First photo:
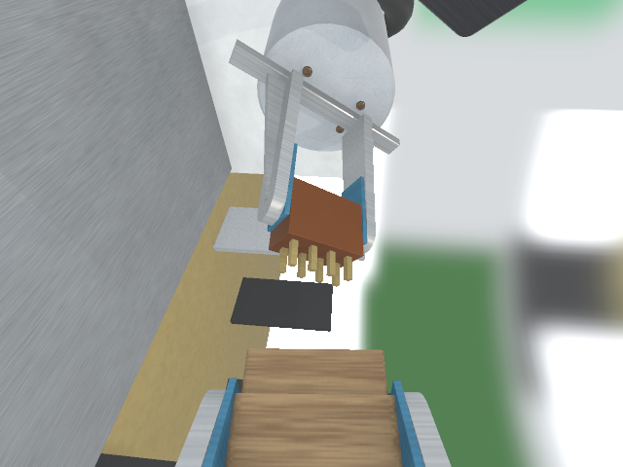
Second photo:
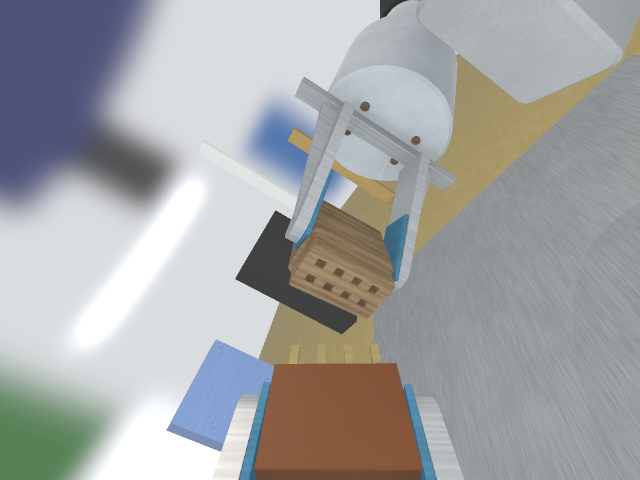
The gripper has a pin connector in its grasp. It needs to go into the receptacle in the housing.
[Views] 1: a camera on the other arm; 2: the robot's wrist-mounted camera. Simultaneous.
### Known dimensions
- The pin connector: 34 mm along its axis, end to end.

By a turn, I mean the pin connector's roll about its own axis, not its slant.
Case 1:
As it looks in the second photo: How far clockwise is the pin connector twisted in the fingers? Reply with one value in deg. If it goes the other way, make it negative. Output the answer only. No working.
0

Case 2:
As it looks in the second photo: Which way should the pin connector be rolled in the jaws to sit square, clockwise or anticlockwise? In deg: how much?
0 degrees
